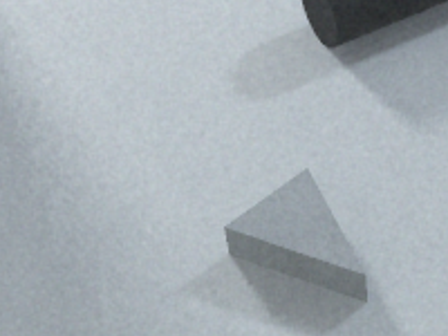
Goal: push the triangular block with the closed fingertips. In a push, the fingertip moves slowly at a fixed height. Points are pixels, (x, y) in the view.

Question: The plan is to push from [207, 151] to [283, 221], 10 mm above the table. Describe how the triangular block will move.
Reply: It slides along with almost no turn.
